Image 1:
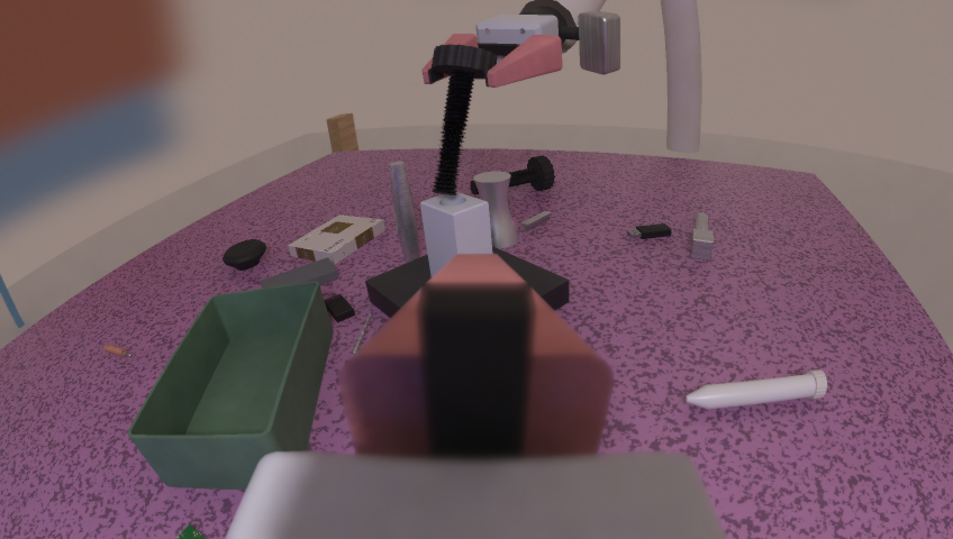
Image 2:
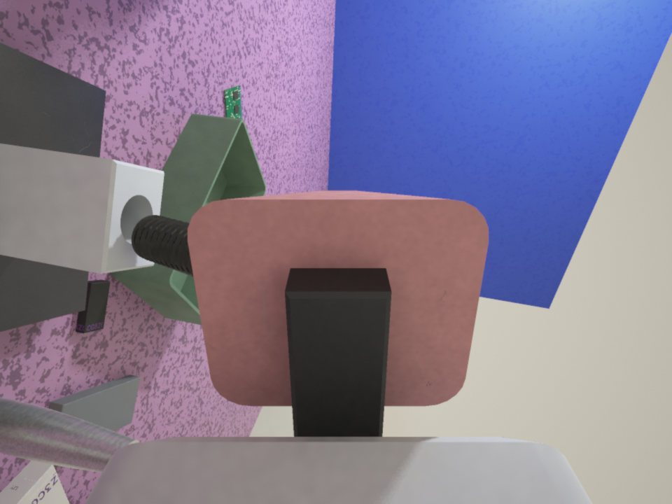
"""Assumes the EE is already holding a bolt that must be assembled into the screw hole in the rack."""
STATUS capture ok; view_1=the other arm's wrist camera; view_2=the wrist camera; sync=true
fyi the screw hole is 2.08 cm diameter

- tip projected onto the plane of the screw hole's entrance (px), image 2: (139, 235)
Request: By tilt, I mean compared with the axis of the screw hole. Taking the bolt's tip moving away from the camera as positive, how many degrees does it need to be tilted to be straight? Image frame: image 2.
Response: -19.6°
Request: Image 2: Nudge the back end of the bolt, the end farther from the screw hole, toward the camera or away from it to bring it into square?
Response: Away from it
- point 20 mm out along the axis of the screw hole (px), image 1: (449, 176)
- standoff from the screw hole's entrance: 5.6 mm
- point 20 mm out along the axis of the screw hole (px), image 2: (181, 227)
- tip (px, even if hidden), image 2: (151, 237)
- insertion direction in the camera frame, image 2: [-0.98, -0.16, 0.15]
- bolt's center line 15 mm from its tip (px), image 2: (175, 244)
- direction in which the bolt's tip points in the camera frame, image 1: [-0.15, 0.96, 0.24]
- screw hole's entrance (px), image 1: (452, 201)
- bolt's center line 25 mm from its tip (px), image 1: (449, 161)
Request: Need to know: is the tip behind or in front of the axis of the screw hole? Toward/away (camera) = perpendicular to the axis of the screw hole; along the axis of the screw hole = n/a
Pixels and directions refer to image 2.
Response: behind
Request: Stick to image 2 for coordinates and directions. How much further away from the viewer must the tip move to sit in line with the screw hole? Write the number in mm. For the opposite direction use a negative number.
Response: -3.2
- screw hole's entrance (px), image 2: (137, 219)
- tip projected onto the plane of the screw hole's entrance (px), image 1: (445, 200)
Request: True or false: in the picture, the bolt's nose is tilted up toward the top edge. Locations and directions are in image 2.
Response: True
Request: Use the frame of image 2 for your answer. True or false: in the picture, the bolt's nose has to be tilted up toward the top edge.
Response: False
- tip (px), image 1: (444, 193)
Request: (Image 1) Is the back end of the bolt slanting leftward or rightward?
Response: It slants rightward.
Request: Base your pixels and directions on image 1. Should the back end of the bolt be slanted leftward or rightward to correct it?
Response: It should be slanted leftward.
